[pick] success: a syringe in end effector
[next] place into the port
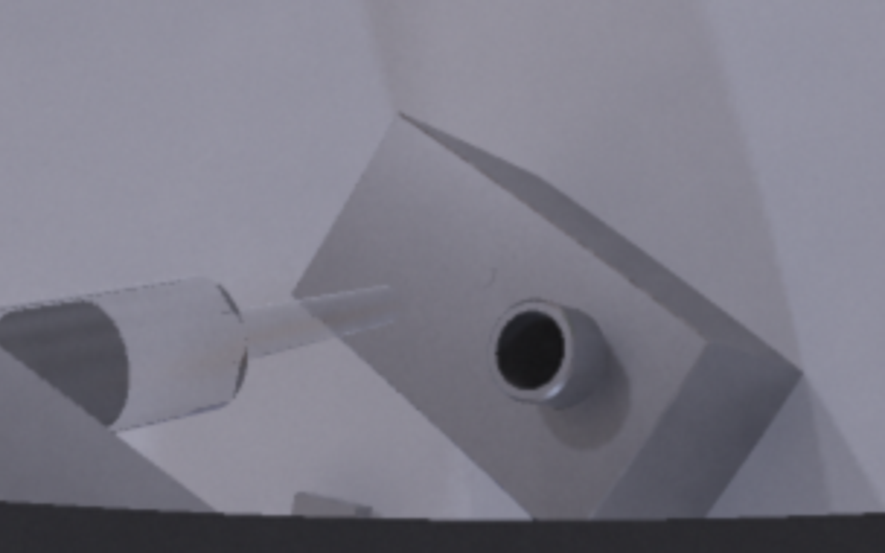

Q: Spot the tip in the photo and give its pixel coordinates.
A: [387, 304]
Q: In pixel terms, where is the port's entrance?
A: [529, 350]
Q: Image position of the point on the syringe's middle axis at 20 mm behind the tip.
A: [227, 338]
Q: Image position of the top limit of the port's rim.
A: [539, 310]
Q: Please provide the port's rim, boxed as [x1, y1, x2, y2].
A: [495, 310, 565, 390]
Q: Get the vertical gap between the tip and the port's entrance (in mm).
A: 23.5
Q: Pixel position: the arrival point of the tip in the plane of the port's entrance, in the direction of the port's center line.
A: [503, 333]
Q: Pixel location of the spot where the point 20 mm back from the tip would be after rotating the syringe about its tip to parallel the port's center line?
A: [254, 271]
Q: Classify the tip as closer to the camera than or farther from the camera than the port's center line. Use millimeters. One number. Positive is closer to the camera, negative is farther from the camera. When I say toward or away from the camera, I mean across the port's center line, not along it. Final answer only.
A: -3.6
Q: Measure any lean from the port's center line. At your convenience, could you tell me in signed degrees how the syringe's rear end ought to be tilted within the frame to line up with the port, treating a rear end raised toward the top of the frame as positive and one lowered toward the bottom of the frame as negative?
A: +17°
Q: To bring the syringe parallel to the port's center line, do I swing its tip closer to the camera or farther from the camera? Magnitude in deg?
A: 6° farther
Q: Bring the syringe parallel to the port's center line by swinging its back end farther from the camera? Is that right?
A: no
